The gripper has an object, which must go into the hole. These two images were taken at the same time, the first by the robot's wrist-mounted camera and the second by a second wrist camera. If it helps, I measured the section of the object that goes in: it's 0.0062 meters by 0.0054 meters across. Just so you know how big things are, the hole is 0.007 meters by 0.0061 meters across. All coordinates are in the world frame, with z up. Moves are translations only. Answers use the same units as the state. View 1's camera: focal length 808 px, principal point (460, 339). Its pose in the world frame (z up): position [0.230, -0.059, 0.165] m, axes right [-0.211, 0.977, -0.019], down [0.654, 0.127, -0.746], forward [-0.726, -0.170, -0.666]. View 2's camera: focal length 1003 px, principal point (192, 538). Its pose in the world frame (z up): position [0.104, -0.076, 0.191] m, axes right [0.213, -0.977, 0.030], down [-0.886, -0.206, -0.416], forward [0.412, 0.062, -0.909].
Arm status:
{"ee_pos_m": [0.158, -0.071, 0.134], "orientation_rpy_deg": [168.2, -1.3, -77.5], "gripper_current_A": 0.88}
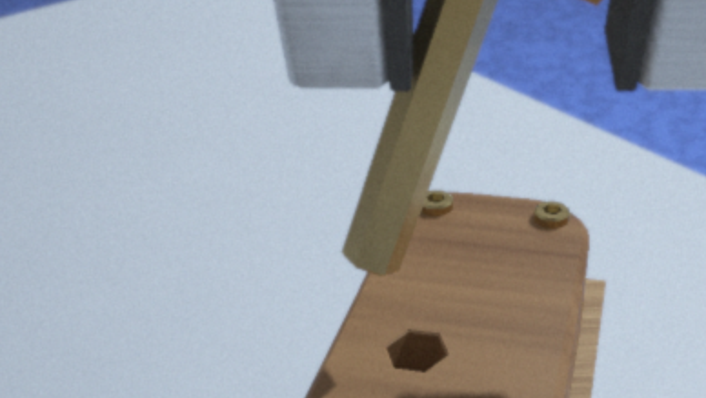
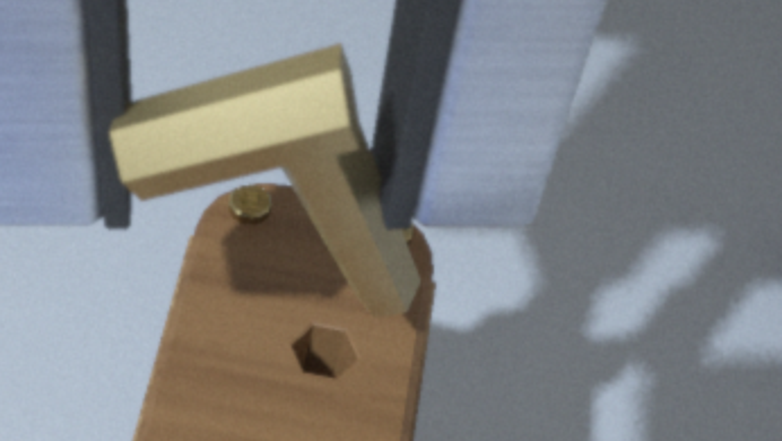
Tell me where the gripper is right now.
[0.158, -0.071, 0.134]
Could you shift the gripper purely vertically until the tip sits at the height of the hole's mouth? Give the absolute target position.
[0.158, -0.071, 0.123]
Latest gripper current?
0.88 A
